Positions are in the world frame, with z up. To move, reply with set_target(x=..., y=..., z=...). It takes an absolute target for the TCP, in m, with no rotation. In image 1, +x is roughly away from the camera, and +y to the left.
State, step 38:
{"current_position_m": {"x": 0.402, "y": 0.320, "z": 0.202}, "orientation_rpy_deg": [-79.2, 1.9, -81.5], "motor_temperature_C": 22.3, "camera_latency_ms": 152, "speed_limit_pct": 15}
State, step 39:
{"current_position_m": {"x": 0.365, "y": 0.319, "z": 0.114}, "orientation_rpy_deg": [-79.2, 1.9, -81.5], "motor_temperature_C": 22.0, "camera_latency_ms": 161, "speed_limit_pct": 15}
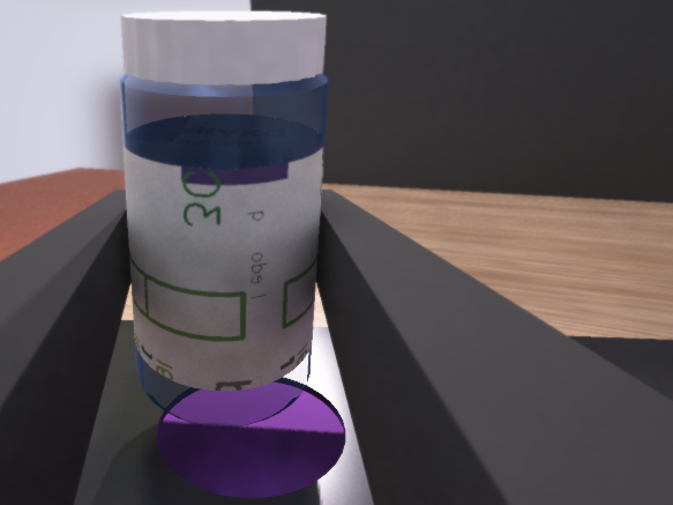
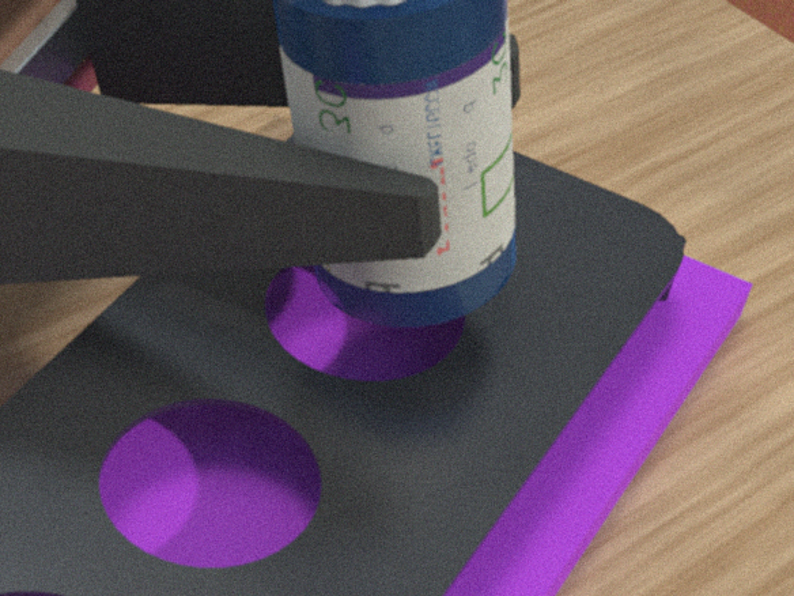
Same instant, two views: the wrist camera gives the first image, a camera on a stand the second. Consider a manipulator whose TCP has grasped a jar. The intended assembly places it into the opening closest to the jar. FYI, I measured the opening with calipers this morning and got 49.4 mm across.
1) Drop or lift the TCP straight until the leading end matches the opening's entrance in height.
set_target(x=0.365, y=0.319, z=0.102)
